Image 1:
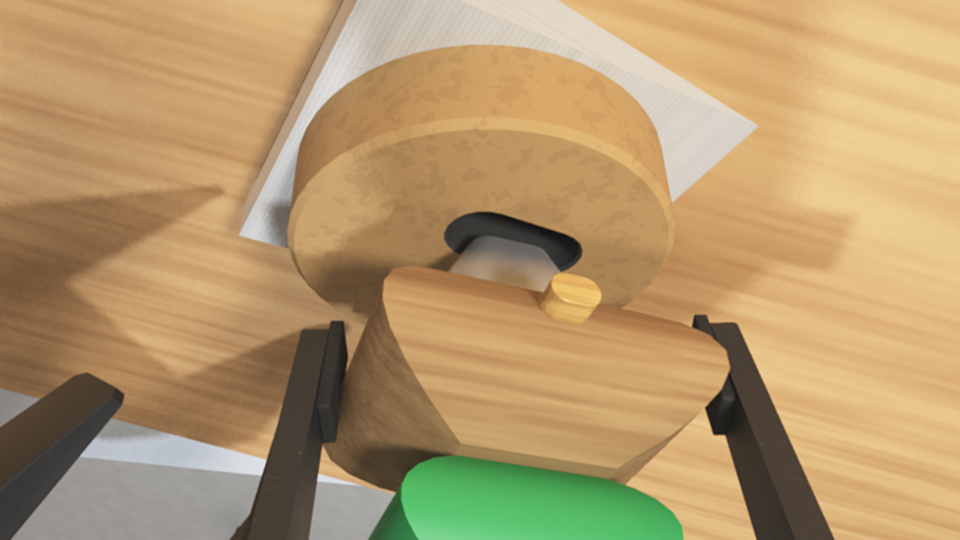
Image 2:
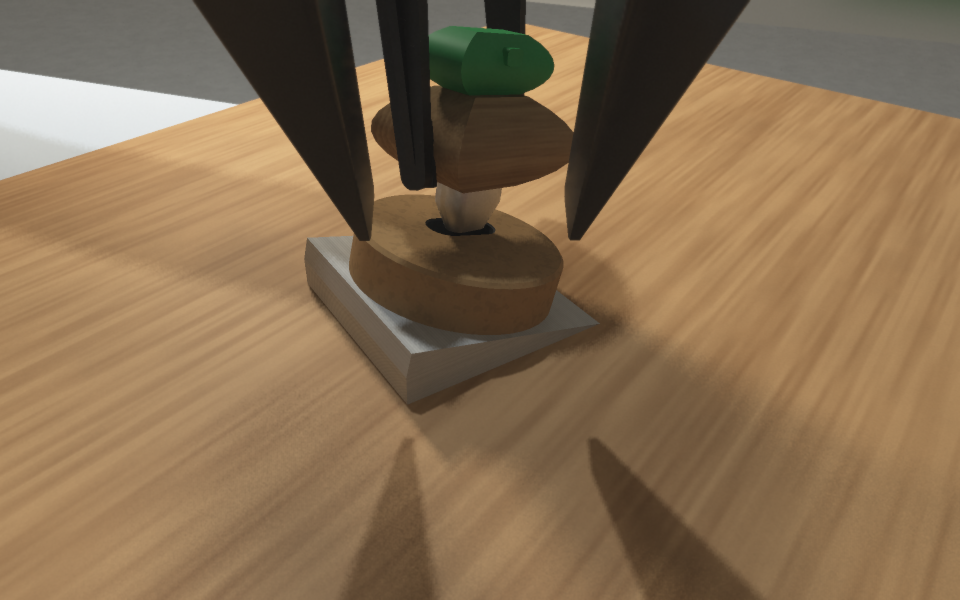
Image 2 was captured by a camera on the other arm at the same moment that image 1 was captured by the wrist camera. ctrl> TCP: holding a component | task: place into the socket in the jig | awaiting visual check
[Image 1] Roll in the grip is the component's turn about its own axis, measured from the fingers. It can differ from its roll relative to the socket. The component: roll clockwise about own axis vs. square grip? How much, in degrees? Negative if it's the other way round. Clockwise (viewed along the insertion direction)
19
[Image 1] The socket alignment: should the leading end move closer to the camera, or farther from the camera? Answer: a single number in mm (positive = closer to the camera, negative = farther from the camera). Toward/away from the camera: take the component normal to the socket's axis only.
2
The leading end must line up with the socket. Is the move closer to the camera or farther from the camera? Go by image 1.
closer
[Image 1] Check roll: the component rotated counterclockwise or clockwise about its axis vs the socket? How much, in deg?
counterclockwise, 9 deg
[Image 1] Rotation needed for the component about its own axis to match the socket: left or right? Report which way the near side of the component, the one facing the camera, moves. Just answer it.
right
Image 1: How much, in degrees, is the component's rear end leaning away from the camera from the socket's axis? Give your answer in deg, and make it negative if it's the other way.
-6
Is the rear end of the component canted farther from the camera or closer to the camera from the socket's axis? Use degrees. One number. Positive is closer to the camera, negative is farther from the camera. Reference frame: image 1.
6
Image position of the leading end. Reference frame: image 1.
(507, 254)
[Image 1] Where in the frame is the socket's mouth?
(514, 245)
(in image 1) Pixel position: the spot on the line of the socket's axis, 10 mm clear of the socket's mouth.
(516, 287)
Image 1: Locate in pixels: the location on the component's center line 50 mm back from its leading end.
(517, 489)
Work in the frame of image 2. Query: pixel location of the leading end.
(464, 227)
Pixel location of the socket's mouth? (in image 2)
(461, 226)
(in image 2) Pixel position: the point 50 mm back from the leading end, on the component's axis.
(482, 88)
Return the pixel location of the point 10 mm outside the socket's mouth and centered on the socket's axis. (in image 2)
(466, 201)
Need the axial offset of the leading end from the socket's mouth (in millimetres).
1 mm
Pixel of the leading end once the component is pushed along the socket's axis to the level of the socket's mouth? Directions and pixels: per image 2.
(464, 229)
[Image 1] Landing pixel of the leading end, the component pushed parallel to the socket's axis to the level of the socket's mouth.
(507, 251)
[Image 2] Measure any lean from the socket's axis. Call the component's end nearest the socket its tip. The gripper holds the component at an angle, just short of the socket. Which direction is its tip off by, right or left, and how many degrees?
Right, 6 degrees
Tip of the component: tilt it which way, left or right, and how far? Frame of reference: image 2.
6° to the left
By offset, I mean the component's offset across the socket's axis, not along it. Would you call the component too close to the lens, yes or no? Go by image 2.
Yes
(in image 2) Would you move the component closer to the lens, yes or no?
No
